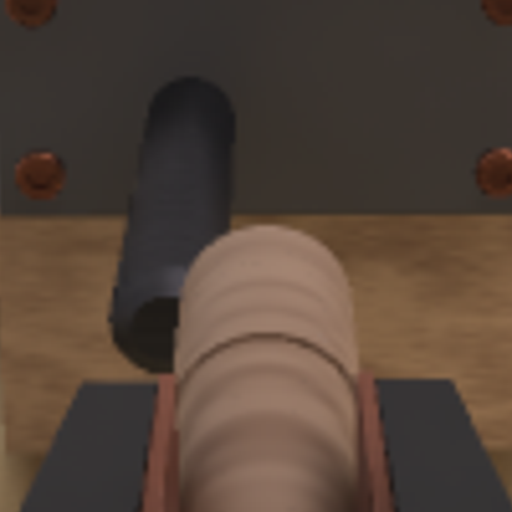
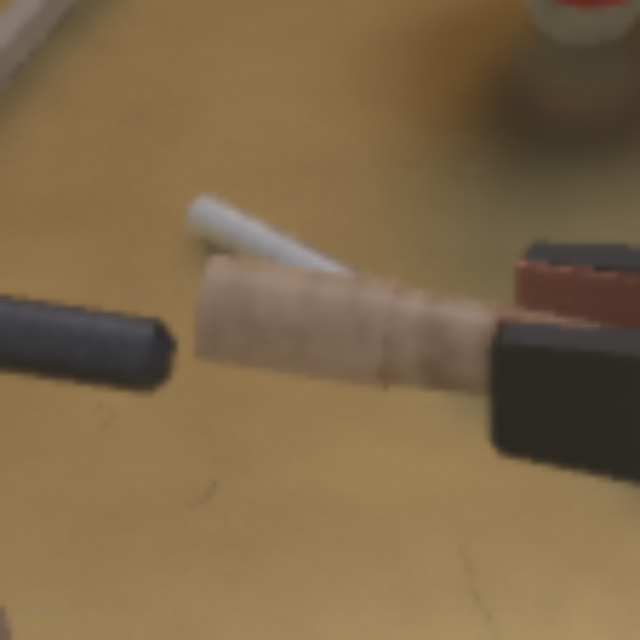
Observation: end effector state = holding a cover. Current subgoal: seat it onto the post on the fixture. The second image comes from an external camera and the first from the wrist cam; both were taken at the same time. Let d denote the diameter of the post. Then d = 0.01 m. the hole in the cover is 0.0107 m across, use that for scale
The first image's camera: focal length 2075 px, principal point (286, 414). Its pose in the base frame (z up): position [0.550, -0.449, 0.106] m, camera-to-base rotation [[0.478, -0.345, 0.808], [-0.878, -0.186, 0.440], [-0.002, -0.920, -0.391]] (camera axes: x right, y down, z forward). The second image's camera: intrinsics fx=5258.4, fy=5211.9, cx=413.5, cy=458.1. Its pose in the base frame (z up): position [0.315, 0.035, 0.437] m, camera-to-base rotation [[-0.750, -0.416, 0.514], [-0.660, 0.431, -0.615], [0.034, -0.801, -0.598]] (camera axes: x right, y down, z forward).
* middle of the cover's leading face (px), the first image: (266, 306)
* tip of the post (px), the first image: (166, 329)
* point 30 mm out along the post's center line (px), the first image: (148, 479)
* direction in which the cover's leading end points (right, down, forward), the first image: [-0.01, -0.39, 0.92]
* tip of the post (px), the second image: (170, 359)
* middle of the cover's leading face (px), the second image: (205, 307)
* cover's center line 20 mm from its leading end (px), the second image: (357, 330)
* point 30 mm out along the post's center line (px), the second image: (399, 394)
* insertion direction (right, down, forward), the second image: [-0.98, -0.15, 0.15]
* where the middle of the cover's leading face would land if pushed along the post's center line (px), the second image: (186, 304)
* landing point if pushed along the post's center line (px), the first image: (266, 295)
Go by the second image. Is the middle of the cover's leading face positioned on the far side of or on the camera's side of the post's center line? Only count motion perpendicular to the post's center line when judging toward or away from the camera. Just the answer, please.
far side
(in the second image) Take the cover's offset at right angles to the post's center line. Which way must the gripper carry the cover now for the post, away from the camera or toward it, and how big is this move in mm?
Toward the camera, 5 mm.
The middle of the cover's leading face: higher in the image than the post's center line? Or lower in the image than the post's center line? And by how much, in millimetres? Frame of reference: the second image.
7 mm higher
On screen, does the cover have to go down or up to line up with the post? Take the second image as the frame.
Down
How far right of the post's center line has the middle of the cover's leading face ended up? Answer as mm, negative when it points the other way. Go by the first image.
+8
